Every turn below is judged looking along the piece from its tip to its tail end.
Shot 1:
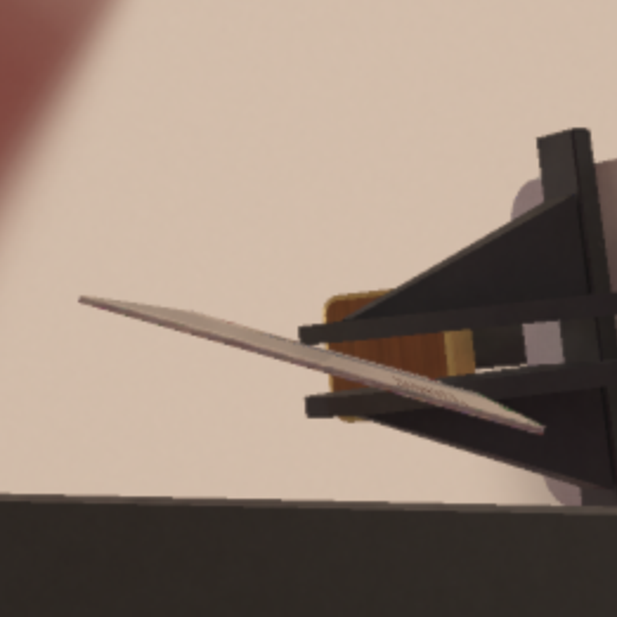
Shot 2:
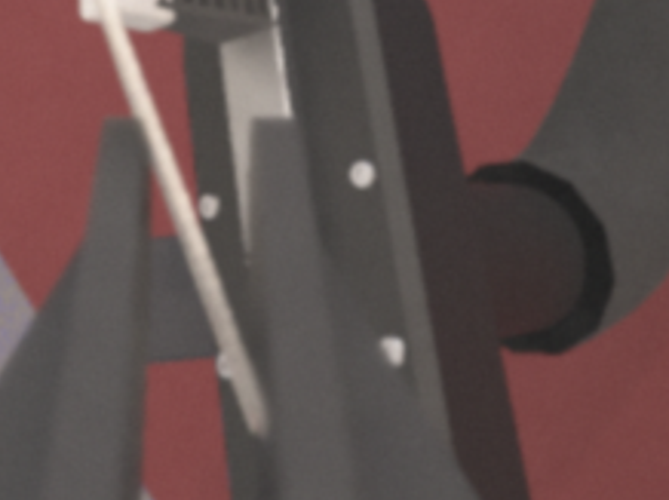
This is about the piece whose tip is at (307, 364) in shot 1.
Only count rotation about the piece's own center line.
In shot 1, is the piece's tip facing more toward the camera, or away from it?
toward
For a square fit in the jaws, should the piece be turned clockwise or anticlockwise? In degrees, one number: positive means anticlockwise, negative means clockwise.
21
